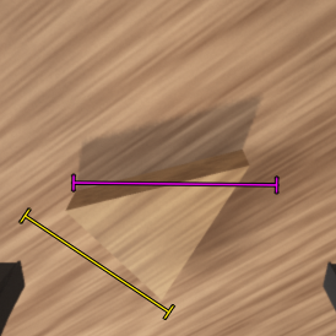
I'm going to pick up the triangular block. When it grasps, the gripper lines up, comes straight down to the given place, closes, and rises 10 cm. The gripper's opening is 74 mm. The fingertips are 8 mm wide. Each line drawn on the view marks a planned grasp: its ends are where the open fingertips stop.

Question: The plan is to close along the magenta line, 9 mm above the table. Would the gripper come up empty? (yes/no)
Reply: no
